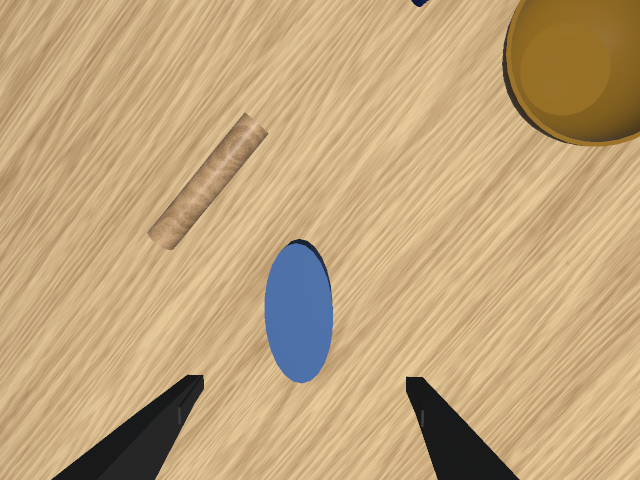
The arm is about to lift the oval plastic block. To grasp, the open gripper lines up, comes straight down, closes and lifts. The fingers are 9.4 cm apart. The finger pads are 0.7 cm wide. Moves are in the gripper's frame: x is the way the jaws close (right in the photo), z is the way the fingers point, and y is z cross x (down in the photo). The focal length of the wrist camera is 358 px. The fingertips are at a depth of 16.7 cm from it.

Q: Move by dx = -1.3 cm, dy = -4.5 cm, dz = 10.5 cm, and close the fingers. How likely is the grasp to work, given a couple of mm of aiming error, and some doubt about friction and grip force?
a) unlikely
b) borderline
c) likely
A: b
